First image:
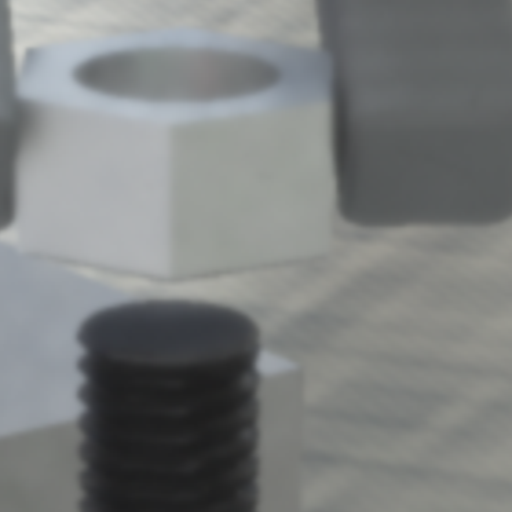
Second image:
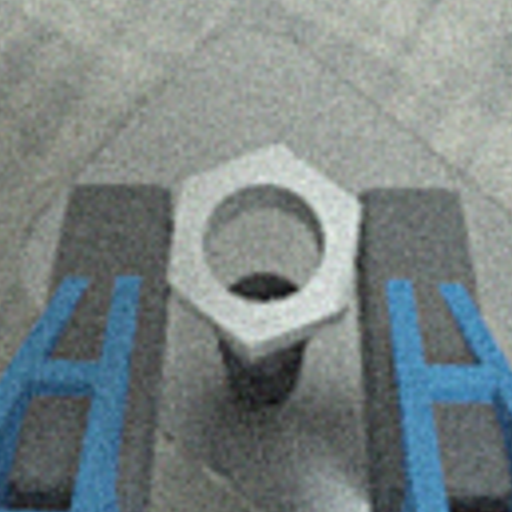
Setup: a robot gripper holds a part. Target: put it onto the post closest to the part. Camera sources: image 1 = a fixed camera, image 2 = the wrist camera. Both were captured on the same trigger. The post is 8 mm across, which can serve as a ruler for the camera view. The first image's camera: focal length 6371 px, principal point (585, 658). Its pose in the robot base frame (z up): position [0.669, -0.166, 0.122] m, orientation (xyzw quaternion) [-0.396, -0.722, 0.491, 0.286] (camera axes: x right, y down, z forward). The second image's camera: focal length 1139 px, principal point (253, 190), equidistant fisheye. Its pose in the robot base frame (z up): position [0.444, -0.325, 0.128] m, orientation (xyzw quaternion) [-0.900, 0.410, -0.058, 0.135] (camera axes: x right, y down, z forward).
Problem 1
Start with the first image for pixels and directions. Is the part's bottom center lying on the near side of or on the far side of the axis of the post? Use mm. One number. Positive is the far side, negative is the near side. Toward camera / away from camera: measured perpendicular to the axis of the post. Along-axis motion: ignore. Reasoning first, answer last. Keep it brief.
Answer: Bottom at (176, 232), post at (169, 325)
Gap along the axis ≈ 5.1 mm
Pushed straight on, it lands at (176, 348)
Its miss has a component of 23.1 px to the near side
Scale that way ≈ 7.31 px/mm
Offset = 23.1 / 7.31 = 3.2 mm
Answer: -3.2
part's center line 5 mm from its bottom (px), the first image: (176, 116)
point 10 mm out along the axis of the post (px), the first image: (169, 98)
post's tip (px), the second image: (263, 318)
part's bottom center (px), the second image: (263, 264)
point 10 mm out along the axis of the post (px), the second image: (263, 292)
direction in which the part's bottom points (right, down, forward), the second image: [0.01, 0.29, 0.96]
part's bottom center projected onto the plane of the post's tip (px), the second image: (263, 279)
